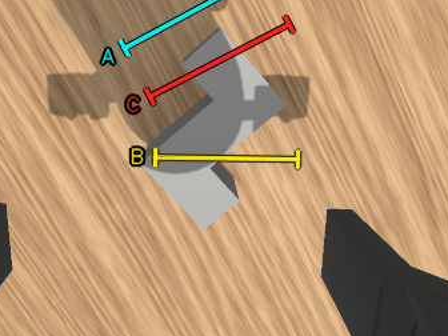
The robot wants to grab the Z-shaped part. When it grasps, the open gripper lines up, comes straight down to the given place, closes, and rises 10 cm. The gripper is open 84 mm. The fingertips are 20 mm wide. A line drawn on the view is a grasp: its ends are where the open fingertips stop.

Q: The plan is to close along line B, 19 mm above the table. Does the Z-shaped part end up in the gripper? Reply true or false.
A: false
